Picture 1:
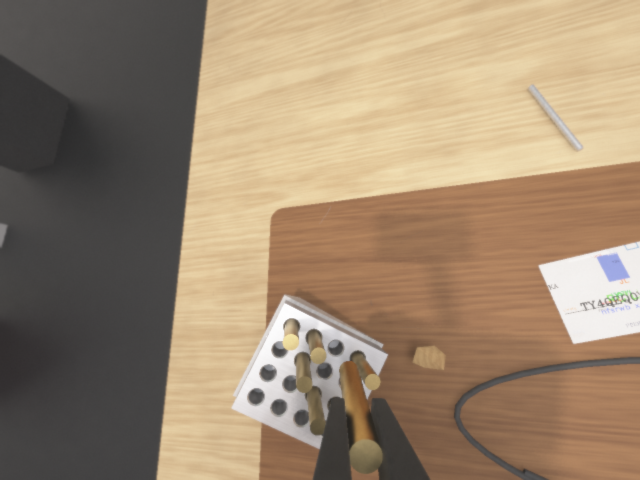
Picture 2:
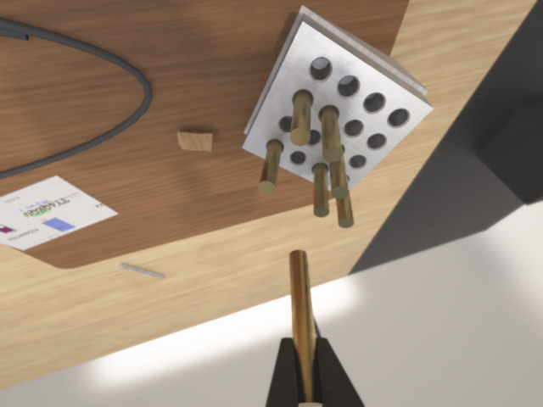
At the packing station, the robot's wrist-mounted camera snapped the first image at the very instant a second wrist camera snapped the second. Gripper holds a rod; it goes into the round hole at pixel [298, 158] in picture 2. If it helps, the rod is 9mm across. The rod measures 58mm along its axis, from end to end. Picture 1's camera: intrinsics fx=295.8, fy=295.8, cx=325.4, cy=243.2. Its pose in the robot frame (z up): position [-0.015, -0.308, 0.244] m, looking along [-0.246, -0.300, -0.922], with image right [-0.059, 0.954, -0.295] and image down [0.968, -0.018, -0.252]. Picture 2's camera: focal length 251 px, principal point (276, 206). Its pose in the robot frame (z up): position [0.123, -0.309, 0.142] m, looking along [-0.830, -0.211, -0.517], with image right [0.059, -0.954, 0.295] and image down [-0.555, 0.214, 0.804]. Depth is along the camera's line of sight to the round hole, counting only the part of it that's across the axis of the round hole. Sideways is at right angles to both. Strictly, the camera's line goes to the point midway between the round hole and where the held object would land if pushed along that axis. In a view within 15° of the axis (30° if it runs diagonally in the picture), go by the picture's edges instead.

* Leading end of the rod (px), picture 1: (348, 370)
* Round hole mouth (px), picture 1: (335, 348)
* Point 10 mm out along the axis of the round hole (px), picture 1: (338, 352)
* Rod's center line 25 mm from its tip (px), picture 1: (353, 396)
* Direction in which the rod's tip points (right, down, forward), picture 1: [0.00, 0.04, 1.00]
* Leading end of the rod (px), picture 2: (298, 255)
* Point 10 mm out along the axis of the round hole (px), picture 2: (297, 167)
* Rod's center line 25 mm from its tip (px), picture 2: (301, 304)
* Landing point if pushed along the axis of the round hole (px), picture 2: (302, 170)
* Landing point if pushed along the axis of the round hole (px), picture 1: (330, 334)
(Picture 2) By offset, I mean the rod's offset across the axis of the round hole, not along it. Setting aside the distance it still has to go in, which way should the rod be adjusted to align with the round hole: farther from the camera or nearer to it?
Nearer
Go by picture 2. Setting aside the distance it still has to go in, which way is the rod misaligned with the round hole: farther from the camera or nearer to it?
Farther
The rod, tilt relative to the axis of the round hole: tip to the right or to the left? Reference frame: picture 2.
Left
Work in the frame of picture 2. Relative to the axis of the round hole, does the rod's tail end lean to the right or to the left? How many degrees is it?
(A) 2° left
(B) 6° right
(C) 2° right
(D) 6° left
B
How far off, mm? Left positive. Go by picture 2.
-3 mm
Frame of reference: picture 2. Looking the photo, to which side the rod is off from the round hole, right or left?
Right
